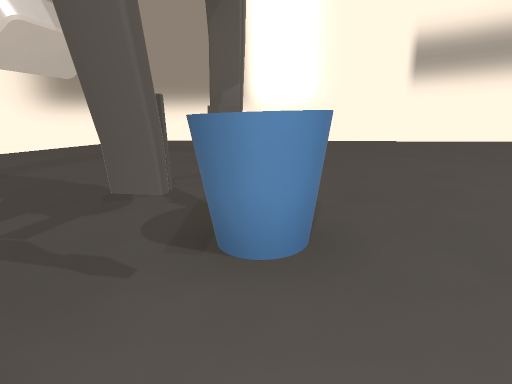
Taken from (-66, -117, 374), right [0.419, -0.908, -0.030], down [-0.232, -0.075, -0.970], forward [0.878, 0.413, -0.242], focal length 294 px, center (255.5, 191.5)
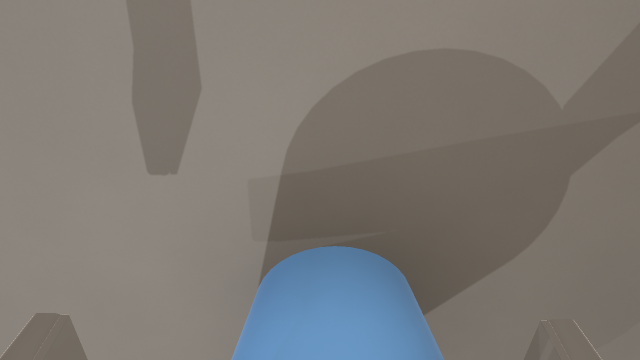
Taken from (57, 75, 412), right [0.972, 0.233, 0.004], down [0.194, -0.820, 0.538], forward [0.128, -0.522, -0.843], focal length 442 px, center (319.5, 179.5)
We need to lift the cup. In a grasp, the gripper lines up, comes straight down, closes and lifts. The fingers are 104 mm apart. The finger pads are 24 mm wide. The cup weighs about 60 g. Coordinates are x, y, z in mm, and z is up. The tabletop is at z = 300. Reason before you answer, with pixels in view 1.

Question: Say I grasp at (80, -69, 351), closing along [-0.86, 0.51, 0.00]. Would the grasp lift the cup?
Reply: Open fingertips: (198, 174) and (354, 152)
Their height above the table: 51 mm
Way in: clear.
The fingers overlap it by 25 mm from their tips.
Width at the pads: 75 mm
Once gripped, the pads press on it about 20° from head-on.
Weight: about 60 g
Center of mass: (261, 184), 27 mm horizontally from the middle of where it's gripped
The pads can hold that.
Answer: Yes.
